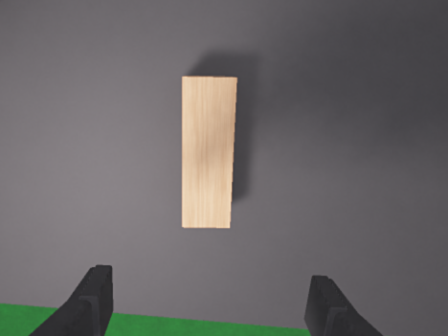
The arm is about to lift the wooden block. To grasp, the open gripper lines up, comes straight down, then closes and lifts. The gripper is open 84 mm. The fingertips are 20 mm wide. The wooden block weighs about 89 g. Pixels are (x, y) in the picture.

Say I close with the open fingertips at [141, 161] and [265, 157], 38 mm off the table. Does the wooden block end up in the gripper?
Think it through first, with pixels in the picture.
Way in: clear.
The fingers overlap it by 7 mm from their tips.
Width at the pads: 33 mm
Once gripped, the pads press on it head-on.
Weight: about 89 g
Center of mass: [207, 150], 3 mm horizontally from the middle of where it's gripped
The pads can hold that.
Answer: Yes.
